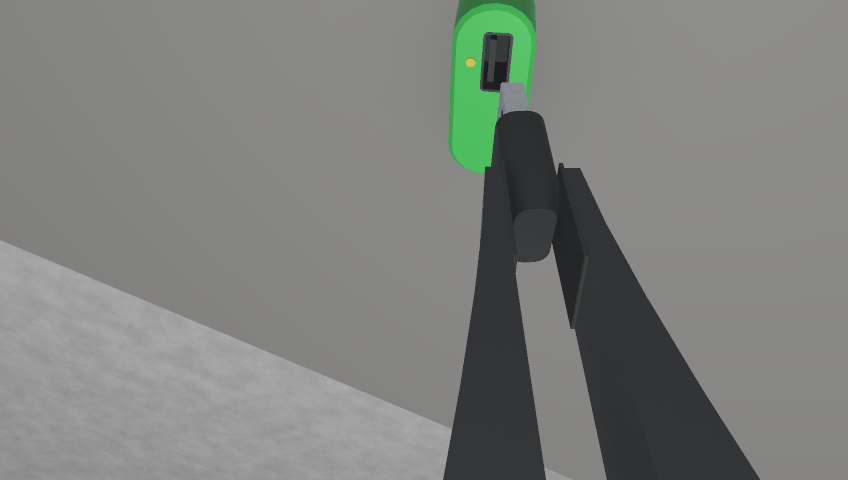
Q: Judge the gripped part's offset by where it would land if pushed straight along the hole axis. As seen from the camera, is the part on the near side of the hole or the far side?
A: far
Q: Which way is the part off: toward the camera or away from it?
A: Away from the camera, 4.5 mm.
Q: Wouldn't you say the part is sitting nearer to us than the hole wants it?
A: No
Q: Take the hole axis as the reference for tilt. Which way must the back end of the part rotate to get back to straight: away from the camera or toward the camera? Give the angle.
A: Toward the camera, 5°
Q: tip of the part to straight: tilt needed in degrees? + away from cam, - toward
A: +5°
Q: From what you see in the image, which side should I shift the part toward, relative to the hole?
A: The left
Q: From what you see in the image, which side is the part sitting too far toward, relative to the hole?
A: The right
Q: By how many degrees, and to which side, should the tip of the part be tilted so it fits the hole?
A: 8° to the right
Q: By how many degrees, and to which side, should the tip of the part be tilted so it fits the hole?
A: 8° to the right
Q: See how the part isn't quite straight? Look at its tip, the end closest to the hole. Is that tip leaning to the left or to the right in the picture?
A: Left
